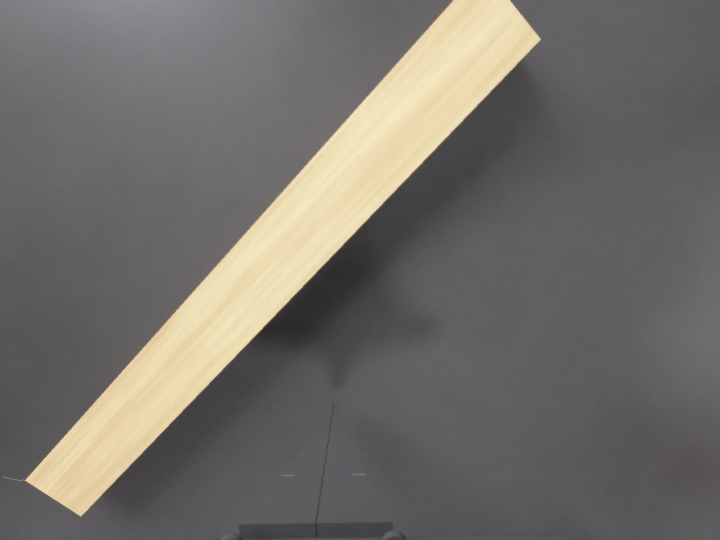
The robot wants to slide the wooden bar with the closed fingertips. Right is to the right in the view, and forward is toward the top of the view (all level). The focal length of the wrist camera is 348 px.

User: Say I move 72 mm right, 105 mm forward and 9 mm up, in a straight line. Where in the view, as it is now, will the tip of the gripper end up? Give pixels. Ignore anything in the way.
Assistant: (561, 123)

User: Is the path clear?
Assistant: Yes.

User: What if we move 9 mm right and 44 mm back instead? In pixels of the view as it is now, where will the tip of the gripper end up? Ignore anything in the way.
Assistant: (357, 497)

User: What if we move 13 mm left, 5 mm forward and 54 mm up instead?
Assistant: (268, 530)
